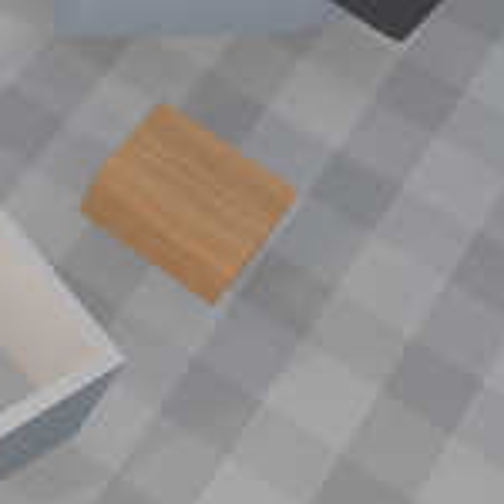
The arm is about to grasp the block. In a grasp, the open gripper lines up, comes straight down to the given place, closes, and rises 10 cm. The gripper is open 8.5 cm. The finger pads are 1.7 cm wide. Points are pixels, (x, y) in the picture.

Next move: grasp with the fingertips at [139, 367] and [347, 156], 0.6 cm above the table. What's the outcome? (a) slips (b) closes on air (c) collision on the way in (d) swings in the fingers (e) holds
e
